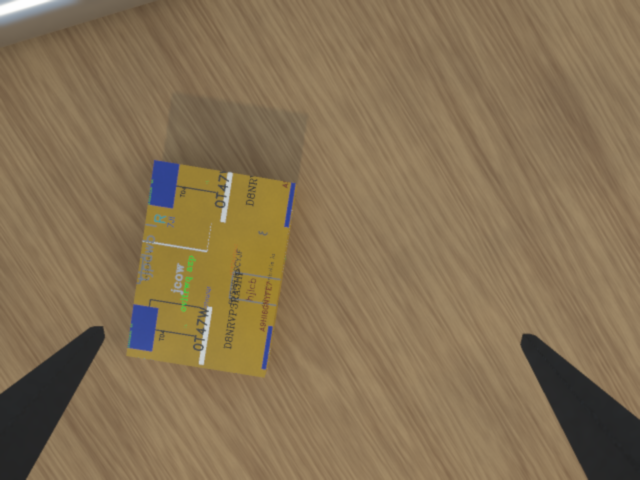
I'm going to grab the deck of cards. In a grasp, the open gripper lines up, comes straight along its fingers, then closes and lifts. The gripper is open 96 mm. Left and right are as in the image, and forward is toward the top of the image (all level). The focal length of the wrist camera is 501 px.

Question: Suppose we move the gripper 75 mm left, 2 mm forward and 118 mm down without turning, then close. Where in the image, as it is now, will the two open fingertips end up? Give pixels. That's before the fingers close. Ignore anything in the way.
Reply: [48, 265] and [256, 269]

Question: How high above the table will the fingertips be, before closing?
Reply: 3 mm

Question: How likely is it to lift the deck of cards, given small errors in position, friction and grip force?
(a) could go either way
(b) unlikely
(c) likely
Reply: b
